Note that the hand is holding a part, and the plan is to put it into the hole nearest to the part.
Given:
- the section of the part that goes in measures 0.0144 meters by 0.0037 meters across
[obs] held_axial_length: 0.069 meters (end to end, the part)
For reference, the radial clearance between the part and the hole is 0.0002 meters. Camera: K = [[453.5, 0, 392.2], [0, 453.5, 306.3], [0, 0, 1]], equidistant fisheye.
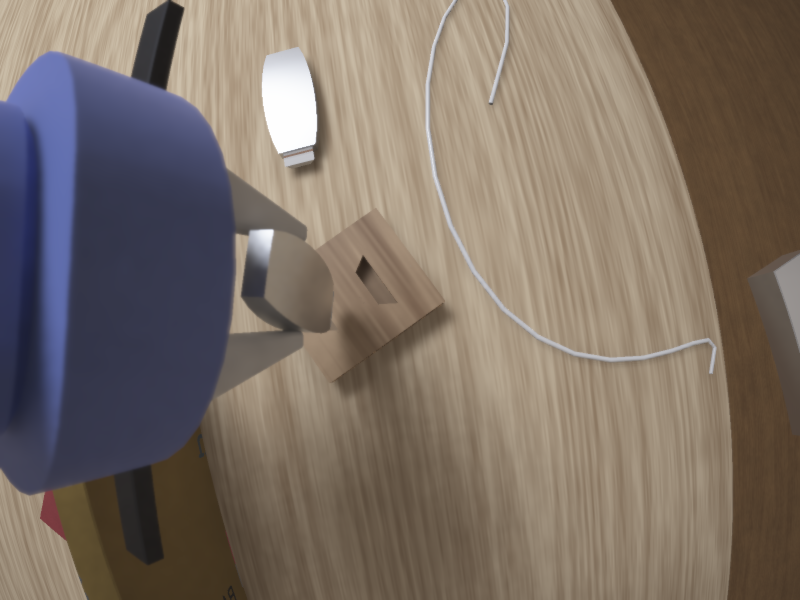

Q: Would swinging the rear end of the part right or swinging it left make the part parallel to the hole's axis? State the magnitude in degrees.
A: Right, 5.4°

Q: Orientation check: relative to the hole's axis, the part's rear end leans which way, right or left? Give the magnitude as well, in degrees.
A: Left, 5.4°

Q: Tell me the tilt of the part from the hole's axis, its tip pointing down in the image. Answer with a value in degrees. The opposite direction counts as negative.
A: 4.0

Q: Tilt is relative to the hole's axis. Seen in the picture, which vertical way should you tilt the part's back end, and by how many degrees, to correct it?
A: Down, 4.0°

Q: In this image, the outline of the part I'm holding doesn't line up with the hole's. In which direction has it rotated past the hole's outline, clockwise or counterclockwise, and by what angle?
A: Clockwise, 39.1°.

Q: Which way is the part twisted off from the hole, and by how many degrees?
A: Clockwise, 39.1°

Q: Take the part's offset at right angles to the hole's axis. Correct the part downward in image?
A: Yes

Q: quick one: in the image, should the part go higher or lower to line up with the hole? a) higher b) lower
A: b

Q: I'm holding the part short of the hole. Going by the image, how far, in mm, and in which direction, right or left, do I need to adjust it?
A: 3.3 mm, left
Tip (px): (328, 309)
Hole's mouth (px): (324, 318)
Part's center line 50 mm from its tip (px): (283, 280)
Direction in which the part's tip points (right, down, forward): [0.13, 0.18, 0.98]

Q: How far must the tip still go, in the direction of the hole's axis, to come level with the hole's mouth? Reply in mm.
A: Can't tell exactly from nearly end-on: about 0 to 19 mm. A look from the side would settle it.
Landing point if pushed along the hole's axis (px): (332, 311)
